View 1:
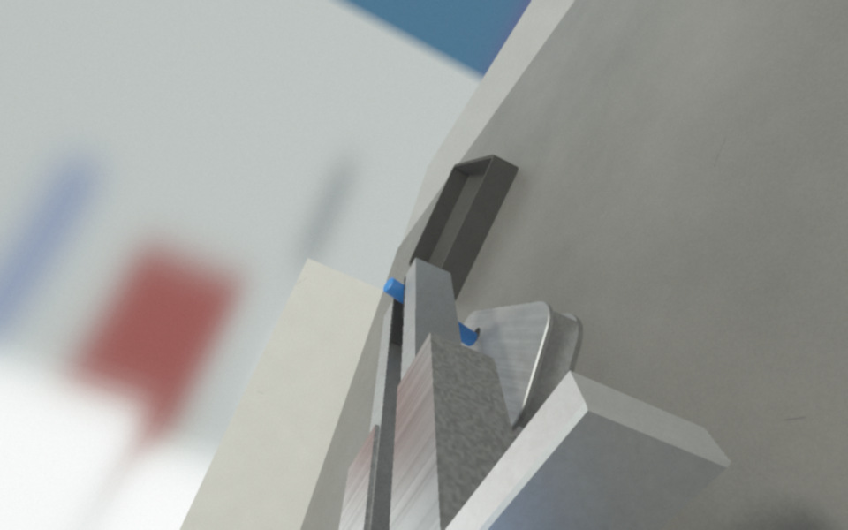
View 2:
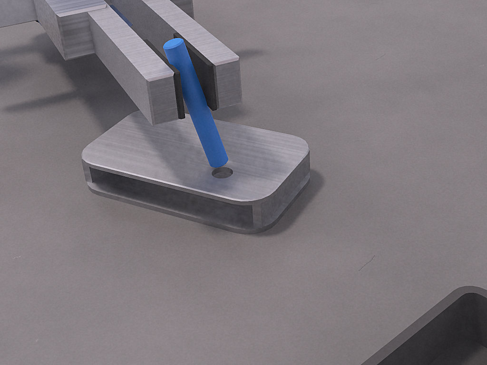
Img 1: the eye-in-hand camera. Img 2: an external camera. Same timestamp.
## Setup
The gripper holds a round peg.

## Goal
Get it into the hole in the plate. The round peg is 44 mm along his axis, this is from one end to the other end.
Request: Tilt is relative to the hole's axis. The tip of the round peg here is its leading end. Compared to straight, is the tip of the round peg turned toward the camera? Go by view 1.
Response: No
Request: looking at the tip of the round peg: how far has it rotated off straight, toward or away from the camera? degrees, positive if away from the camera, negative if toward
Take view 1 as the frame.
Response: +10°
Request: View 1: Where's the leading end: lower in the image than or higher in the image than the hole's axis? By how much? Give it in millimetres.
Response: Lower, 2 mm
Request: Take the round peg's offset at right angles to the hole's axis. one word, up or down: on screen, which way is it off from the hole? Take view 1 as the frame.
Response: down
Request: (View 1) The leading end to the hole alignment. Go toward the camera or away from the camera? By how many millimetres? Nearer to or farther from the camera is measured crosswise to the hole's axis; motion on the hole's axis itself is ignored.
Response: Away, 3 mm
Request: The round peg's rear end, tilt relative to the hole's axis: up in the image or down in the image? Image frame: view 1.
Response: Up
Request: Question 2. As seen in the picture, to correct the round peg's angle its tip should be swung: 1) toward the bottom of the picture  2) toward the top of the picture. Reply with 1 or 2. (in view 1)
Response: 2
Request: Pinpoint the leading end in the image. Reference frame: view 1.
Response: (472, 339)
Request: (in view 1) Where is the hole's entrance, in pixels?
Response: (475, 335)
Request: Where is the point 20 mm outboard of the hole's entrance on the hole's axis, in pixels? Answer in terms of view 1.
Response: (433, 317)
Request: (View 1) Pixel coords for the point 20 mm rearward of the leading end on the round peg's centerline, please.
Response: (436, 316)
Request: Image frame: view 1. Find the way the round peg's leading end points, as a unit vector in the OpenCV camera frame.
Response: [0.77, 0.54, 0.33]
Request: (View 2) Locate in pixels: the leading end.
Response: (219, 162)
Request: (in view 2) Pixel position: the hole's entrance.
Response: (222, 172)
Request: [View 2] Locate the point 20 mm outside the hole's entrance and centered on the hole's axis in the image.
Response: (217, 118)
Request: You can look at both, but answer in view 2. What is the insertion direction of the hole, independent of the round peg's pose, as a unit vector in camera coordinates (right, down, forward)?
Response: [0.06, 0.84, 0.54]
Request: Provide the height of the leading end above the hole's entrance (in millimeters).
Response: 2 mm
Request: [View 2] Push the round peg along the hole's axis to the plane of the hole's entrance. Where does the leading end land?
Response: (219, 167)
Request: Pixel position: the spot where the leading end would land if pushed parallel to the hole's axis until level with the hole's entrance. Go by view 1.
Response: (476, 341)
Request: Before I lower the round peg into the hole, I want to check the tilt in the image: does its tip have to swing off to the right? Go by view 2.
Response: No
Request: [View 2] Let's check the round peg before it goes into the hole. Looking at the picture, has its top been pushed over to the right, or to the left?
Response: Left
